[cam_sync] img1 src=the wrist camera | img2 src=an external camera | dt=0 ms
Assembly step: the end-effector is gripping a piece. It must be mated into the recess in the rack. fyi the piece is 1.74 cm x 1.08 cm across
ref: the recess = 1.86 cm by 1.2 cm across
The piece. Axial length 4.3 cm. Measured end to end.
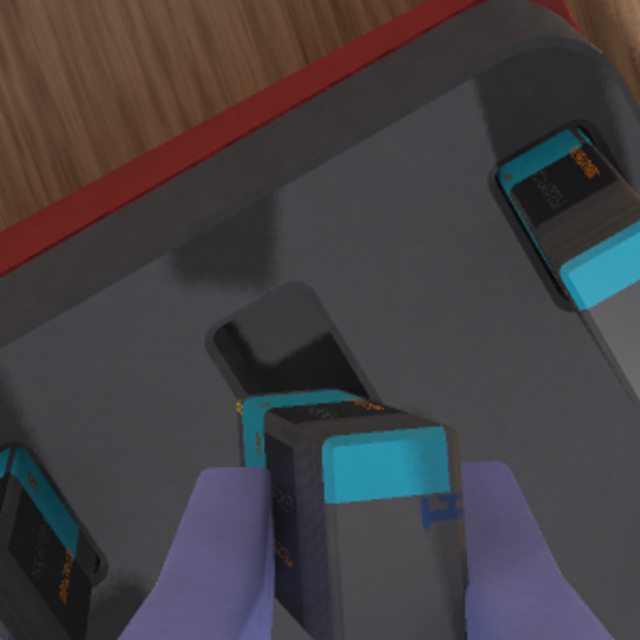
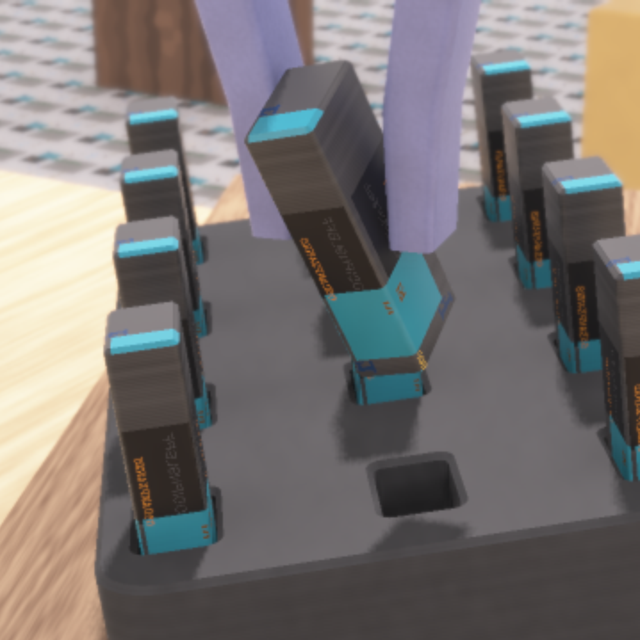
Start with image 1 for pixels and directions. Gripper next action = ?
Tilt the piece's back end 10 degrees left and 18 degrees away from the camera, pivoting on its tip. Turn it 29 degrees counterclockwise, as seen from its back end. Move the piece 1.6 mm right and 0.8 mm toward the camera. Then push it straight in.
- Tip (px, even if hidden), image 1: (293, 478)
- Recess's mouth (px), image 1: (295, 376)
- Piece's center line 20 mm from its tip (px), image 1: (335, 505)
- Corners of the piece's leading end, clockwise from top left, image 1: (242, 401), (333, 393), (344, 554), (252, 564)
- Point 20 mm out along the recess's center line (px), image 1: (305, 452)
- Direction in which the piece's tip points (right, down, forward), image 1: [-0.22, 0.11, 0.97]
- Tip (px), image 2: (409, 338)
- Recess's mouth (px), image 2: (415, 483)
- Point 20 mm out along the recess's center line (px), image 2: (401, 363)
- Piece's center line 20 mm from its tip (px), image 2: (360, 233)
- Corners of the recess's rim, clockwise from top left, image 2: (371, 464), (446, 452), (462, 503), (383, 515)
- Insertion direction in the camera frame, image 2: [0.11, 0.91, 0.41]
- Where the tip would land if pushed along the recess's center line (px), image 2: (427, 481)
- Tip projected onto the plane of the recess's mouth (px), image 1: (282, 385)
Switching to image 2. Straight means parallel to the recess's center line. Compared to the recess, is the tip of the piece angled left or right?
Right.
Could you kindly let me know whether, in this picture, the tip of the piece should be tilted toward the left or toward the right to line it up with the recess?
The tip should be tilted toward the left.
